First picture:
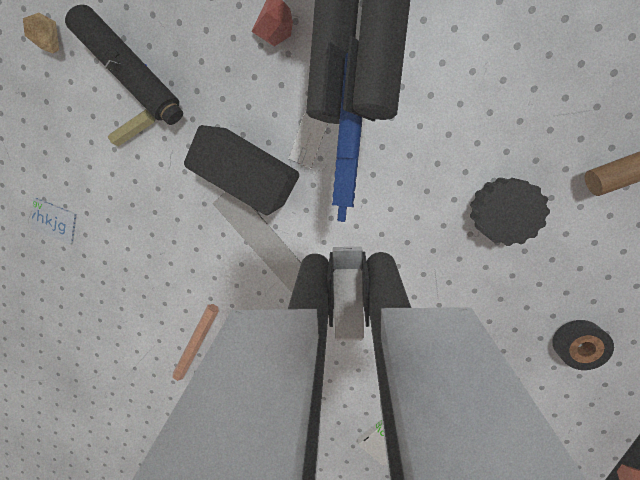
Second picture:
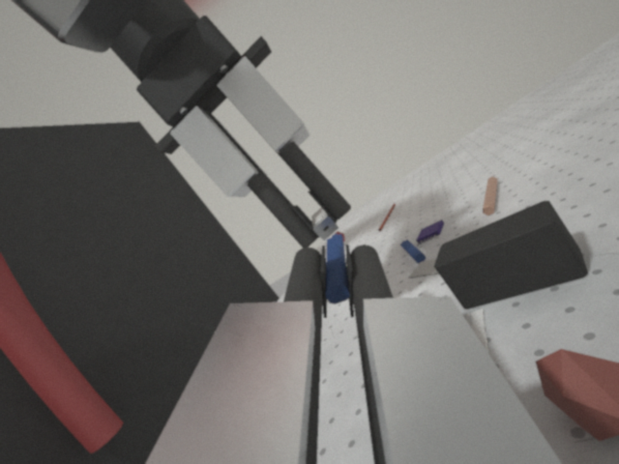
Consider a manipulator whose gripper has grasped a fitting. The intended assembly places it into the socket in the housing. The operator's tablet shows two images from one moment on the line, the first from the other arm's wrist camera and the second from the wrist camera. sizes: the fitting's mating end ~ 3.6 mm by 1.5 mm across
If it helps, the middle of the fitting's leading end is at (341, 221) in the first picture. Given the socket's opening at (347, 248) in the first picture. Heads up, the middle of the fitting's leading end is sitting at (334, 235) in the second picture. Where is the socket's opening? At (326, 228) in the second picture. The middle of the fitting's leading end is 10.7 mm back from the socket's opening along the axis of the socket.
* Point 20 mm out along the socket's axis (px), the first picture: (346, 199)
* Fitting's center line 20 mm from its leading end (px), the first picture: (346, 172)
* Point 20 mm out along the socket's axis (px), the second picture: (328, 237)
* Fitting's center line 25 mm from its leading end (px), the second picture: (335, 253)
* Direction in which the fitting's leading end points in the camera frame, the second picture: [0.04, -0.34, 0.94]
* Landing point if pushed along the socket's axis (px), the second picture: (332, 230)
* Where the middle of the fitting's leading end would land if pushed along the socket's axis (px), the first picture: (341, 247)

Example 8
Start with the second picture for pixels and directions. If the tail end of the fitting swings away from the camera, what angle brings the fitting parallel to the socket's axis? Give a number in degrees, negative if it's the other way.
-3.1

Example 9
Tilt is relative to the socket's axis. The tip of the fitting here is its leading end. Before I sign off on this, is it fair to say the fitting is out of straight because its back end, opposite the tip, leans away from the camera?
Yes

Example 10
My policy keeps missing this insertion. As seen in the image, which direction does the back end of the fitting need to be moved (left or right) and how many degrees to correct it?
Right, 6.2 degrees

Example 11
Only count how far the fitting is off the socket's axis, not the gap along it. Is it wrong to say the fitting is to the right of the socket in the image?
No

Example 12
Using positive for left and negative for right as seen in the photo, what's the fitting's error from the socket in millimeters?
-3.5 mm

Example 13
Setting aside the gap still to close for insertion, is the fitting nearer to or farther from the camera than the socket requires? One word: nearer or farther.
farther

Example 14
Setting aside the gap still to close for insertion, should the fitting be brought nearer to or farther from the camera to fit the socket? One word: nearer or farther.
nearer

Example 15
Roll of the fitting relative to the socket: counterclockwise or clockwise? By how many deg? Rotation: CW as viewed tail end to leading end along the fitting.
Unclear from this view: probably between 43.0° clockwise and 4.0° clockwise. I'd look again from closer, or from another side.

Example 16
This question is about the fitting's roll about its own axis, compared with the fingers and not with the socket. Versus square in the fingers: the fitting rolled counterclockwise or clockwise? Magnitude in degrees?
Unclear from this view: probably between 14.0° counterclockwise and 54.0° counterclockwise. A closer look or another angle would help.
